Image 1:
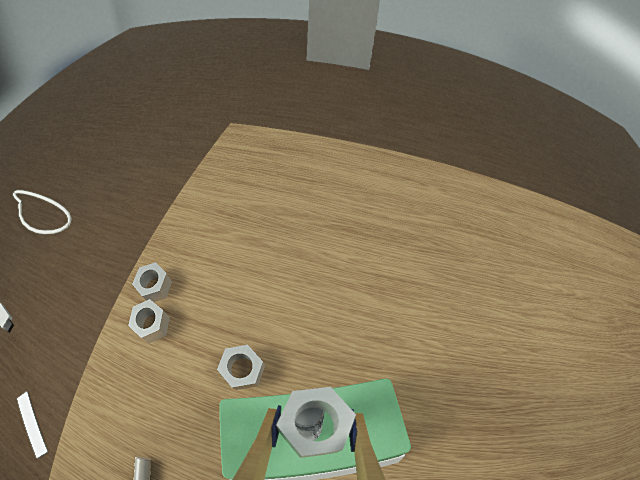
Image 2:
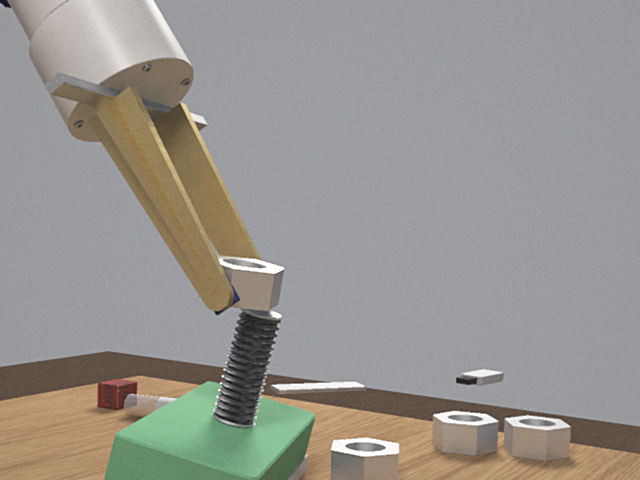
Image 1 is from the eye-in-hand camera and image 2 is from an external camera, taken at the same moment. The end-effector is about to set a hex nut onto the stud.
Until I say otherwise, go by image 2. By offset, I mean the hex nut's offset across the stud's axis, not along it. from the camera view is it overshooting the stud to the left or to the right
to the left
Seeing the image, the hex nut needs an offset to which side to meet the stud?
The right
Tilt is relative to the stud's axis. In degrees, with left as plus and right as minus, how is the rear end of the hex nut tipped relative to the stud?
+5°
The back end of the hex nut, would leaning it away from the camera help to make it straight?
Yes
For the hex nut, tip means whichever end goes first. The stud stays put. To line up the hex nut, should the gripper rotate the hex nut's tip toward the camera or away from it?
Rotate the tip 2° toward the camera.
